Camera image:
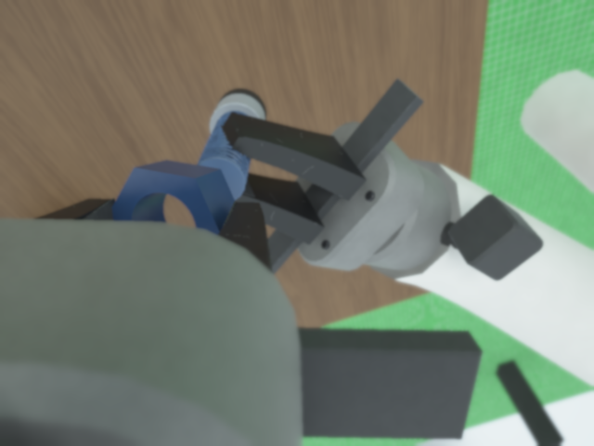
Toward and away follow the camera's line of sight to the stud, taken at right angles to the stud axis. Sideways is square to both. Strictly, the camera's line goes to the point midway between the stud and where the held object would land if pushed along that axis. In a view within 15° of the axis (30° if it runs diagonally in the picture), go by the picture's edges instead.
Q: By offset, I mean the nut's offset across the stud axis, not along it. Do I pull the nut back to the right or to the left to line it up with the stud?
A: right
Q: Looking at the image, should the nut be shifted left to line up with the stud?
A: No
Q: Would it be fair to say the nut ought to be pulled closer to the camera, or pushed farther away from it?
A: pulled
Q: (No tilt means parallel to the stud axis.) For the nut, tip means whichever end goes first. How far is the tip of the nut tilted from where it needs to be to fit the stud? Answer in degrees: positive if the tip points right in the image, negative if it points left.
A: +20°
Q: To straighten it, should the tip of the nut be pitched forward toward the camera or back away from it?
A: The tip should be pitched forward toward the camera.
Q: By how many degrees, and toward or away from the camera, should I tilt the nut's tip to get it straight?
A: 10 degrees, toward the camera.
